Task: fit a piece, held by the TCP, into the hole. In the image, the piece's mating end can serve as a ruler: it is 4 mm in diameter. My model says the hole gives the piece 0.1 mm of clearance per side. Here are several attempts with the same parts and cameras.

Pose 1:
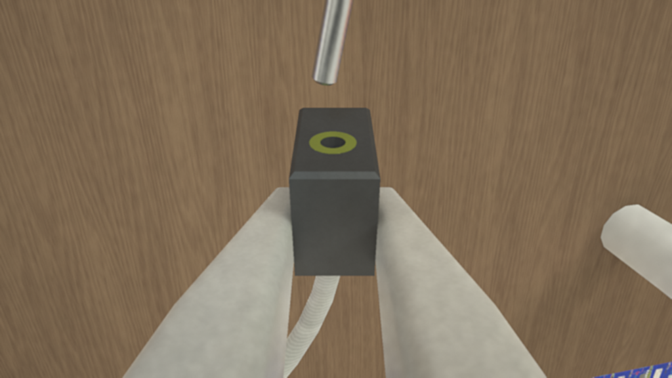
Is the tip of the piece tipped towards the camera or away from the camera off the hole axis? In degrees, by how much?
0°
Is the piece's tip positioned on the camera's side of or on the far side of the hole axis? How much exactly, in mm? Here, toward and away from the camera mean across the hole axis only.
Camera's side, 0.2 mm

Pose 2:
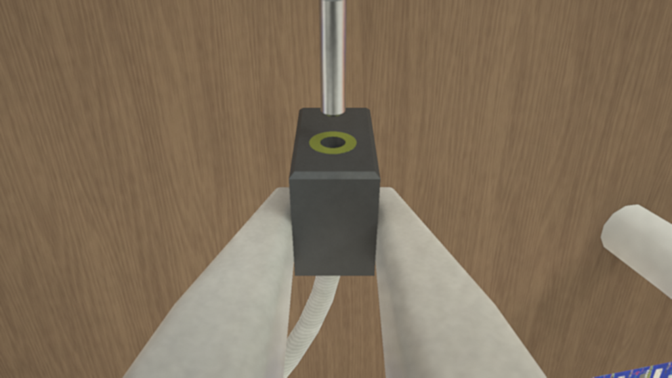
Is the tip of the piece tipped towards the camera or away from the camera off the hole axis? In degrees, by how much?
0°
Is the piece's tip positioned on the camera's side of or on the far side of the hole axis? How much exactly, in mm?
Camera's side, 0.1 mm

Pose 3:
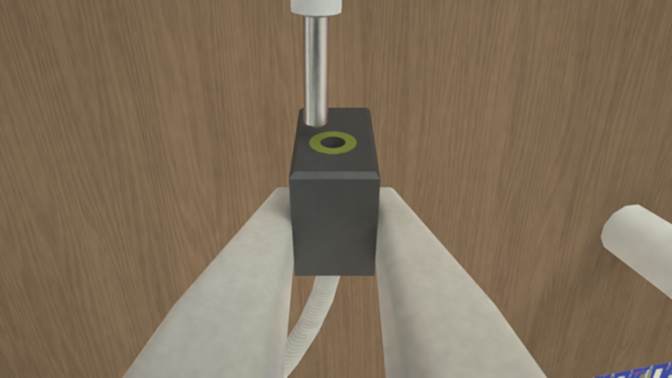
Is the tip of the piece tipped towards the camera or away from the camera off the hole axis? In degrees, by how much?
Towards, 3°
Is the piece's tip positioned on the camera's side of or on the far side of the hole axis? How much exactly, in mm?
Far side, 1.6 mm

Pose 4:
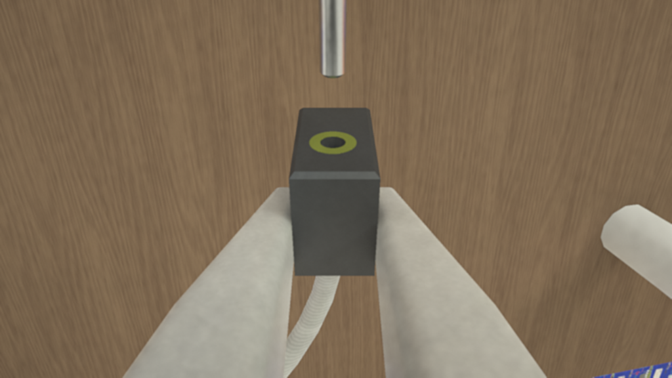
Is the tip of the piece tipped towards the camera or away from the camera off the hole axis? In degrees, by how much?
0°
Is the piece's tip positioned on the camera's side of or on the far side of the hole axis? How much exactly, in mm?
0.0 mm

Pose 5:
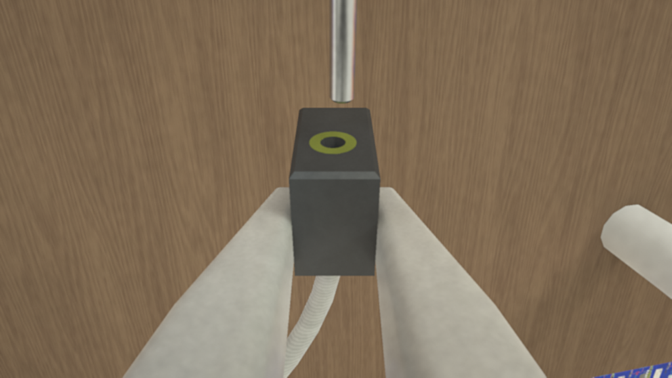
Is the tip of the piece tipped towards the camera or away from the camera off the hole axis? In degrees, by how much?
0°
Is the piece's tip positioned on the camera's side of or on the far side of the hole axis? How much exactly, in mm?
Far side, 0.2 mm

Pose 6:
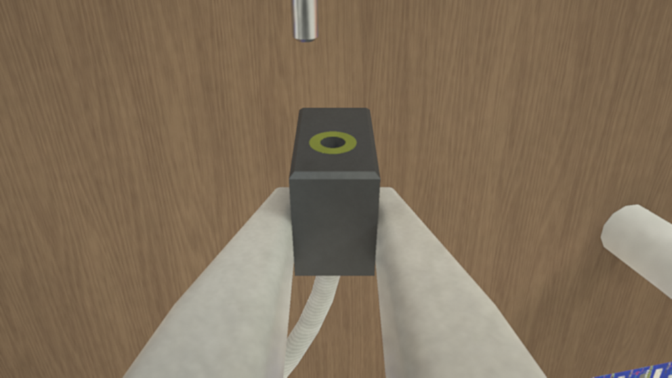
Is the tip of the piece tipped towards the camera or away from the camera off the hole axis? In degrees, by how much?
0°
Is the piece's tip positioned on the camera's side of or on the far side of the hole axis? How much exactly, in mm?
Far side, 2.1 mm

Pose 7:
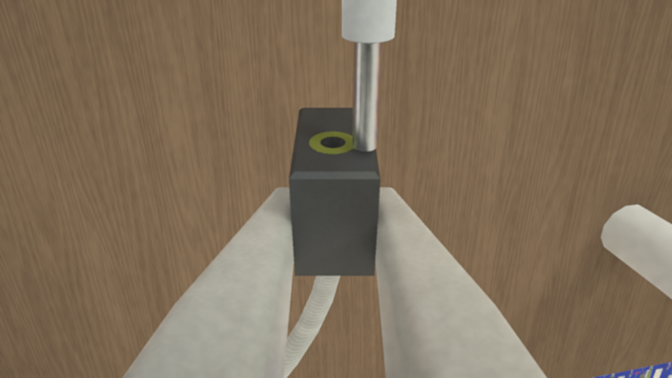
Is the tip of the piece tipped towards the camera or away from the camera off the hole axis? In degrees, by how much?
Towards, 1°
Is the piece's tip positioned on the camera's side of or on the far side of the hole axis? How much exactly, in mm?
Camera's side, 2.4 mm

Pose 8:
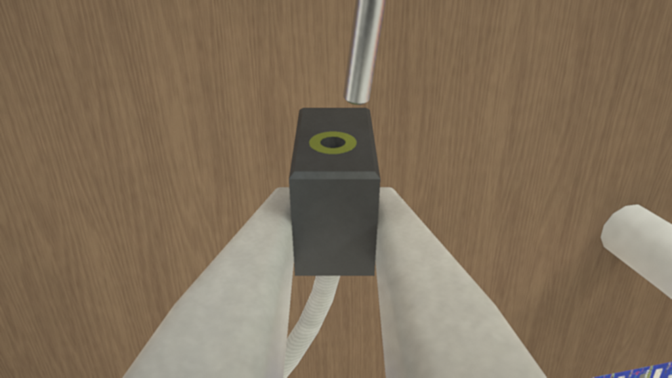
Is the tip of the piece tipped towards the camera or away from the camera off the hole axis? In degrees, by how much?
Away, 3°
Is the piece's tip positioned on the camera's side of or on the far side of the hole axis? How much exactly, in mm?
Camera's side, 3.9 mm
